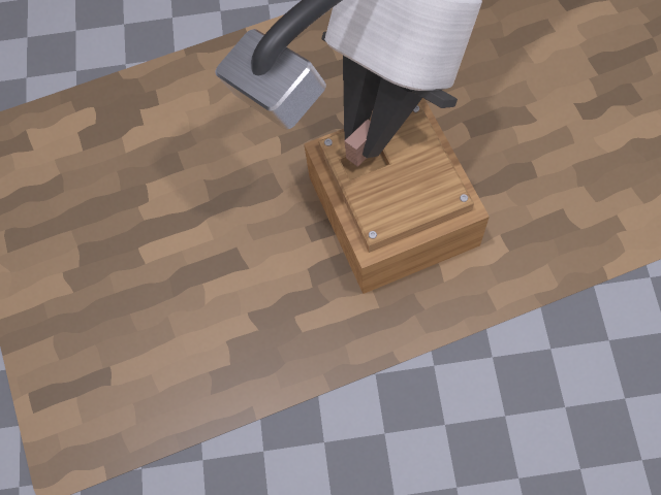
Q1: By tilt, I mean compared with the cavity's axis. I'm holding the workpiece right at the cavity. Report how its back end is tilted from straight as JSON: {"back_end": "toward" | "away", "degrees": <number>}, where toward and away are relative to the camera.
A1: {"back_end": "away", "degrees": 4}

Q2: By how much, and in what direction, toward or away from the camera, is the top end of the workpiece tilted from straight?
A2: 4° away from the camera

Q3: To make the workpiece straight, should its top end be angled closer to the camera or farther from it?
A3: It should be angled closer to the camera.

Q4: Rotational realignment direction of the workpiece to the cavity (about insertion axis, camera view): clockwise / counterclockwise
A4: clockwise

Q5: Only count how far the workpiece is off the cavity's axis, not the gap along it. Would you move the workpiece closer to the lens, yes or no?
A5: Yes

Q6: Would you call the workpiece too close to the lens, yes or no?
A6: No

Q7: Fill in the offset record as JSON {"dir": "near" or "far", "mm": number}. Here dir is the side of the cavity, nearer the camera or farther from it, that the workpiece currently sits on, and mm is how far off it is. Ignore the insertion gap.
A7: {"dir": "far", "mm": 5}
